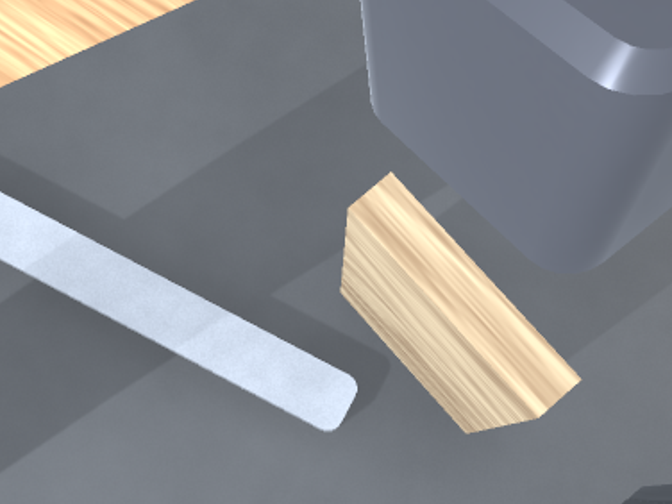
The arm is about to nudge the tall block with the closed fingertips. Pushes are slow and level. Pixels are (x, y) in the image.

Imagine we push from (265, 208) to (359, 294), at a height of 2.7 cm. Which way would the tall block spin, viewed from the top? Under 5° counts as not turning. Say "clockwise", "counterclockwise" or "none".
none
